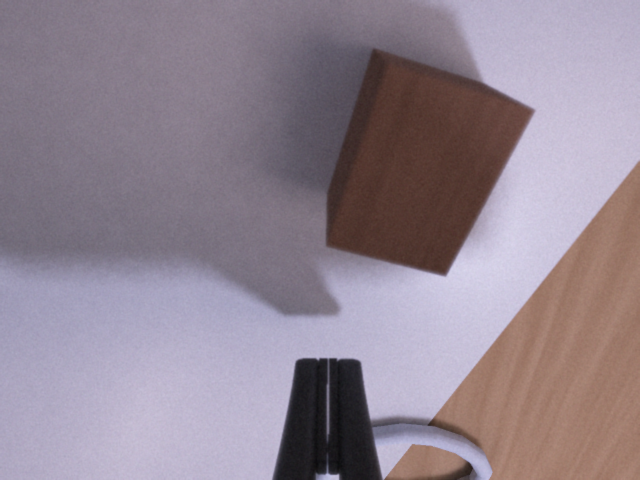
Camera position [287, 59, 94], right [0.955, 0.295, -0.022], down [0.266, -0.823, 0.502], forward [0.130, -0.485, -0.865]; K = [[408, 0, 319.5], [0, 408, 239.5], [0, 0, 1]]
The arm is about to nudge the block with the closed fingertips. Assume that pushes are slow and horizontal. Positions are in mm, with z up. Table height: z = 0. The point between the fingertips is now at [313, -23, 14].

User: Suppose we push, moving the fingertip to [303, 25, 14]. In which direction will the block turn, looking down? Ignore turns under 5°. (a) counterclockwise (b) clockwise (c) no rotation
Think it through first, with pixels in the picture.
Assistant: The push goes from [328, 363] to [355, 201].
In the picture, it goes mostly up.
The center of mass is at [409, 160].
The push's line passes left of the center of mass.
Pushing up, left of the center of mass, turns it clockwise.
Answer: b
